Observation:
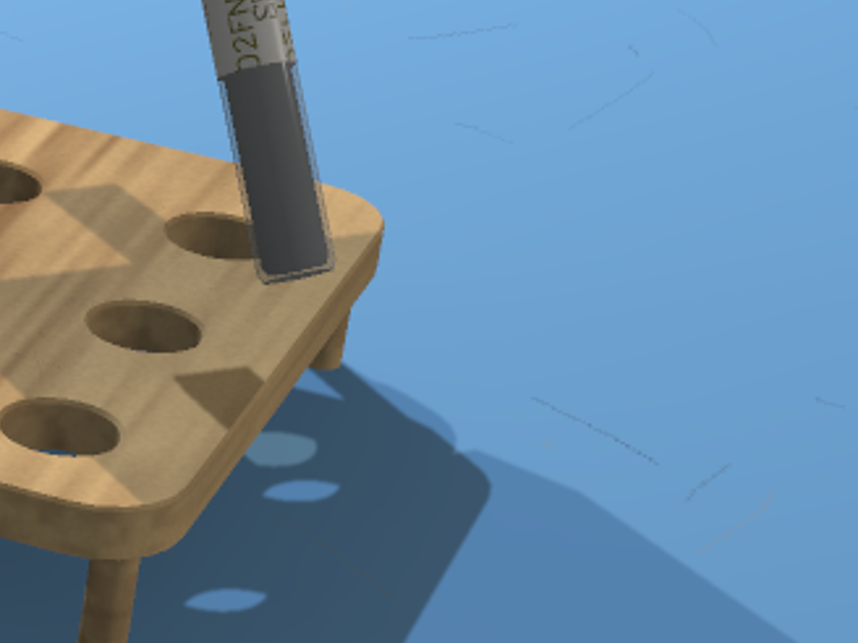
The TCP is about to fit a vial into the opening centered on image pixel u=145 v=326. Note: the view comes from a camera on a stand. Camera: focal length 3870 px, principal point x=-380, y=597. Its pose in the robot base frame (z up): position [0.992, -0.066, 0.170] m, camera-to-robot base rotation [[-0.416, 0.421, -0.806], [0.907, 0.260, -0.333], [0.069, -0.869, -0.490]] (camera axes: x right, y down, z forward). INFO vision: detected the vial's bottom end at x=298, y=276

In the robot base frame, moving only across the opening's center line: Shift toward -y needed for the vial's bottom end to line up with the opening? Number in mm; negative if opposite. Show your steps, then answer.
Move to the right ≈ -15.3 mm, along [-0.23, 0.97, 0.00]
Move further from the camera ≈ 1.6 mm, along [-0.97, -0.23, 0.00]
y: -15.3 × 0.97 + 1.6 × -0.23 = -15.2 mm
So: 15.2
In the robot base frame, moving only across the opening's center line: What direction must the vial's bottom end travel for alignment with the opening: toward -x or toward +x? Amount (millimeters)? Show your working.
Move to the right ≈ -15.3 mm, along [-0.23, 0.97, 0.00]
Move further from the camera ≈ 1.6 mm, along [-0.97, -0.23, 0.00]
x: -15.3 × -0.23 + 1.6 × -0.97 = 2.0 mm
So: 2.0 mm +x
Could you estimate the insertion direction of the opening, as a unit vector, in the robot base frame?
[0.00, 0.00, -1.00]
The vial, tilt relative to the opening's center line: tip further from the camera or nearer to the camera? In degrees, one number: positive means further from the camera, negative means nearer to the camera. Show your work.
If it were straight, the vial would be seen about 67° from end-on
It's seen about 95° from end-on
Its rear end leans 95 - 67 = 28° further from the camera, so its tip points nearer to the camera
So: -28
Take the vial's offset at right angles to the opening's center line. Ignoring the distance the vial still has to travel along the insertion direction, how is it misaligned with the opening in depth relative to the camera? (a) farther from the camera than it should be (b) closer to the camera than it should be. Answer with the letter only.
b
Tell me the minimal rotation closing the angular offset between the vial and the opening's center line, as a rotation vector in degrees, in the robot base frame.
[-27, 22, 0]
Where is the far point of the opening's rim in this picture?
x=150, y=302
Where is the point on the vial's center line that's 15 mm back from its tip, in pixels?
x=270, y=139
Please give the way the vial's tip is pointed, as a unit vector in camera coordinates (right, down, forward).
[0.19, 0.98, -0.03]
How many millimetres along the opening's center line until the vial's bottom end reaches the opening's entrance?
9.1 mm
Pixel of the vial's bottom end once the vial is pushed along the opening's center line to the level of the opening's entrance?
x=285, y=353
